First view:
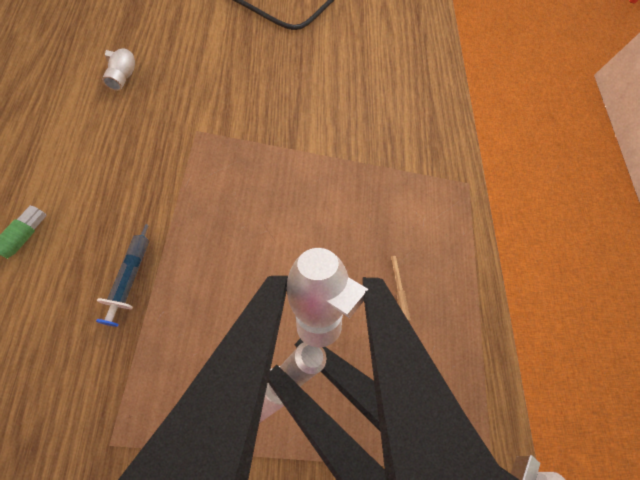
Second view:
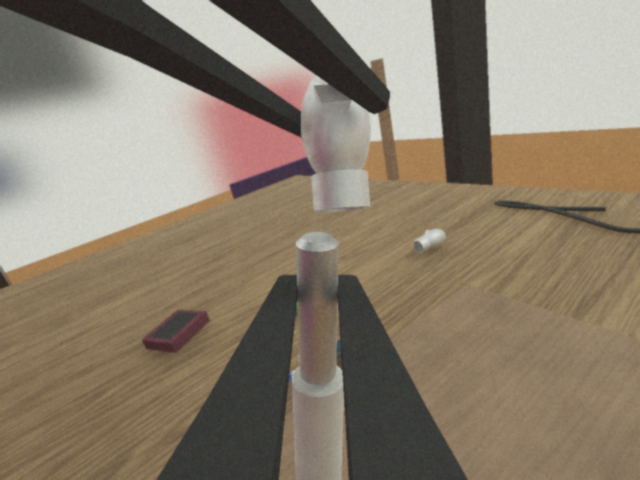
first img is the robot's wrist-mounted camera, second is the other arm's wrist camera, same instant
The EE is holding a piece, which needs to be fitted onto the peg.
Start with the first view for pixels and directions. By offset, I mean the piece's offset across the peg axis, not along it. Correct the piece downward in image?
Yes
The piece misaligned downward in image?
No
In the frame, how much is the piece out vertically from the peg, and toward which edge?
9.6 mm, toward the top edge
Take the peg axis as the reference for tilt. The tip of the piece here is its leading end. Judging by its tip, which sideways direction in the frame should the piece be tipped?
Left
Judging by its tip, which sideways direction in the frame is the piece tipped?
Right
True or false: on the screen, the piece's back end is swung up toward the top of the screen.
True
